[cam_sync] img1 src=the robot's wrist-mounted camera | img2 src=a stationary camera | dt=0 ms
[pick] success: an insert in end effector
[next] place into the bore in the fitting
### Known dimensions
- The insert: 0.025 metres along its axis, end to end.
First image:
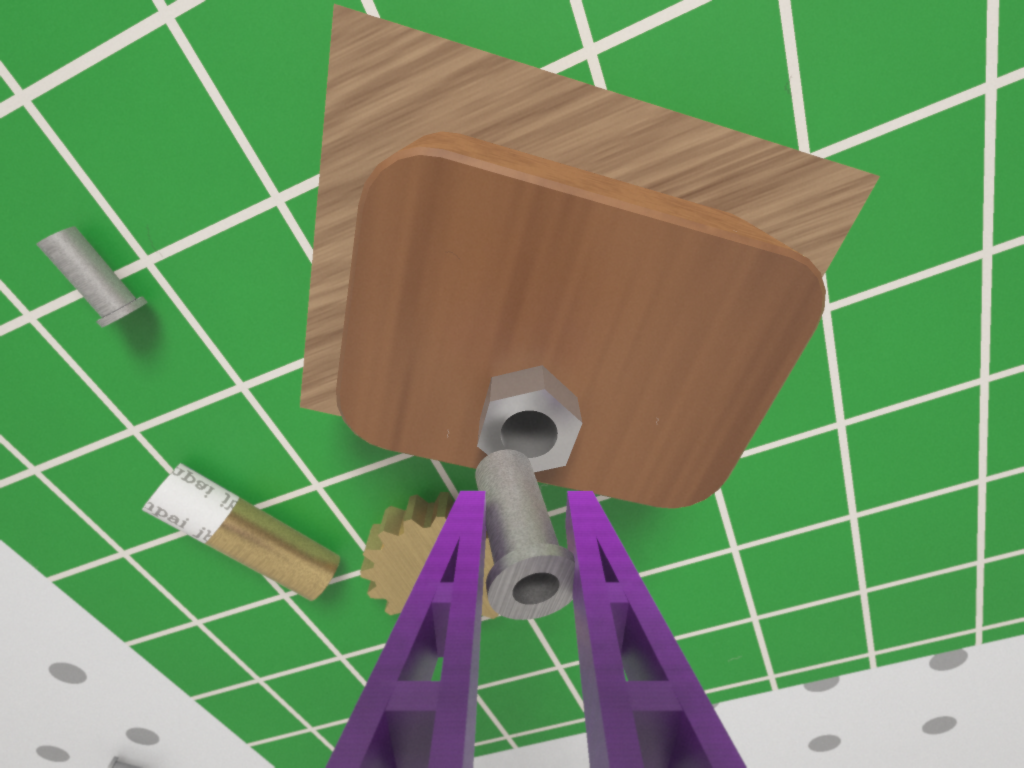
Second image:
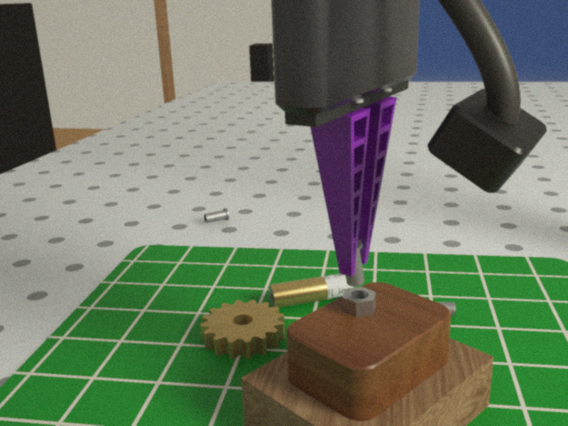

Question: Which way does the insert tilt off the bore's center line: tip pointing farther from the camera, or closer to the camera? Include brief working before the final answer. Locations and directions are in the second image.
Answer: Tip at (355, 281)
10 mm back along its center line: (353, 266)
If it were straight, that would be at (355, 264)
The difference has a component of 1.2 px closer to the camera
At about 0.78 px/mm, that's 1.2 / 0.78 = 1.5 mm
Its back end leans asin(1.5 / 10) = 9° that way, so its tip points farther from the camera
=> Farther
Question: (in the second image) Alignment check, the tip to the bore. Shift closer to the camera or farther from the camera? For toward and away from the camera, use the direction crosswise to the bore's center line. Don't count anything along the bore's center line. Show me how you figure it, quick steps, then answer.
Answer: The second image: tip at (355, 281), bore at (359, 294)
The first image: tip at (503, 472), bore at (529, 434)
Let g be the gap along the axis, d the offset away from the second image's camera, and s the offset to the right in the second image
s ≈ -2.1 mm
In the second image it looks 7.2 mm out along the axis: 0.88 g + 0.47 d = 7.2
In the first image it looks -4.7 mm across the axis (right is positive): -0.93 d - 0.38 s = -4.7
Solving: g = 5.0 mm, d = 5.9 mm
=> Closer
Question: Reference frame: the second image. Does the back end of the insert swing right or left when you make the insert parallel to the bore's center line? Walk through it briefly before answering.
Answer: Tip at (355, 281)
10 mm back along its center line: (353, 266)
If it were straight, that would be at (355, 264)
The difference has a component of 2.5 px left
At about 1.84 px/mm, that's 2.5 / 1.84 = 1.4 mm
Its back end leans asin(1.4 / 10) = 8° that way, so its tip points right
=> Right
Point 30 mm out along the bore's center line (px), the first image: (534, 564)
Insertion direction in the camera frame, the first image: [0.00, -0.50, 0.87]
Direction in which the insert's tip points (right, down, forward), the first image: [-0.20, -0.54, 0.82]
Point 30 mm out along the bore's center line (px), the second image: (359, 244)
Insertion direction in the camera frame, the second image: [0.04, 0.94, 0.35]
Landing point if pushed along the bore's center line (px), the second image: (355, 289)
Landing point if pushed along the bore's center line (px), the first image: (504, 454)
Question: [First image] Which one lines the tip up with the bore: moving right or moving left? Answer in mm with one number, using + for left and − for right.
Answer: -4.5
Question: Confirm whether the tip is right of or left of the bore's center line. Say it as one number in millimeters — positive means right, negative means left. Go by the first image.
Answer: -4.5
